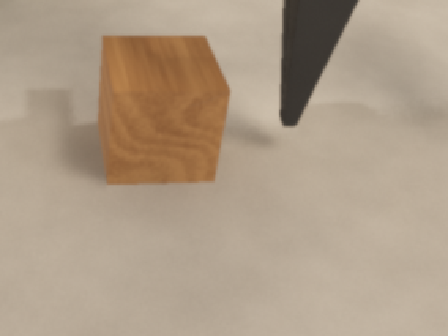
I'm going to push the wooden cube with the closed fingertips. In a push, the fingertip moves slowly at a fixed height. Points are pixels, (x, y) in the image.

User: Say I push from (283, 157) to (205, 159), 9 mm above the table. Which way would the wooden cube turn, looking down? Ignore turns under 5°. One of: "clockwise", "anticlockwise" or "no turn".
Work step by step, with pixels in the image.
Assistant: In the image, it goes mostly left.
The center of mass is at (157, 108). Projected to the push's height, it's at (155, 129).
The push's line passes below the center of mass.
Pushing left, below the center of mass, turns it clockwise.
Answer: clockwise
